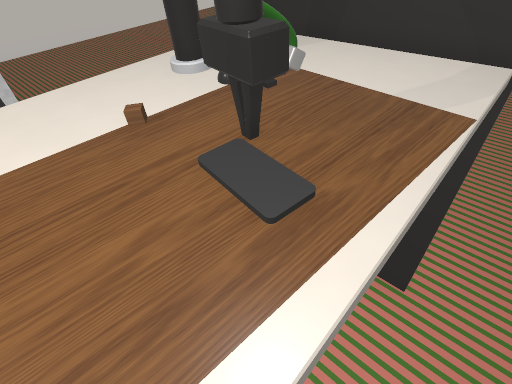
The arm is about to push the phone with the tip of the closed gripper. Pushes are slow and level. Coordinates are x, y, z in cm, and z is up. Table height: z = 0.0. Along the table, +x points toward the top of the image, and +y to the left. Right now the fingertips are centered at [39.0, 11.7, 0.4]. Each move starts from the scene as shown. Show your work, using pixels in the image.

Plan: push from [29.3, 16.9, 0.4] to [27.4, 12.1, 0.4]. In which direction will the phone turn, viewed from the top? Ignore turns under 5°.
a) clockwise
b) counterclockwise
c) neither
Center of mass: [252, 174]
Path: [202, 183] to [244, 193]
Looking along the push, its line passes 3.2 cm right of the center of mass.
Pushing on the right turns it counterclockwise.
Answer: b

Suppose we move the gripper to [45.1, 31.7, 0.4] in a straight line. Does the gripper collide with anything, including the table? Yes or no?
Path of the gripper's tip: [250, 135] to [120, 121]
Height above the table: 0.4 cm to 0.4 cm
After 15.9 cm, a finger hits the block at [140, 109].
Answer: Yes

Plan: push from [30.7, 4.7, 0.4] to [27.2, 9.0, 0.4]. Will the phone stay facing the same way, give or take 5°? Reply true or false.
Center of mass: [252, 174]
Path: [312, 170] to [274, 193]
Looking along the push, its line passes 4.1 cm left of the center of mass.
Pushing on the left turns it clockwise.
Answer: false
